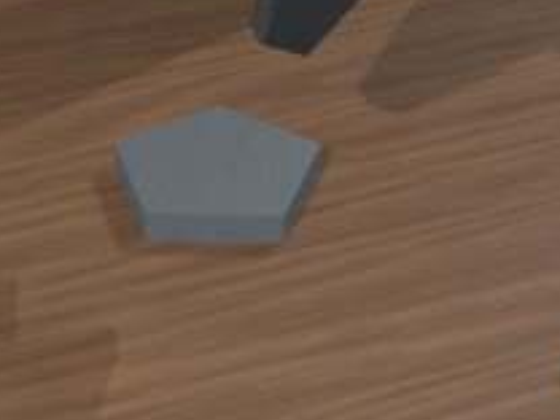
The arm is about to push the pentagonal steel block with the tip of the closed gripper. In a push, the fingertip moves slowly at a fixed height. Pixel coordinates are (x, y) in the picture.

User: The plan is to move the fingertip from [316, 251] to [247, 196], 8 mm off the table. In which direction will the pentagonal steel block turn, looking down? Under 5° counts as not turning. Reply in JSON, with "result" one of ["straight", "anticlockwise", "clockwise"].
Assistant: {"result": "straight"}
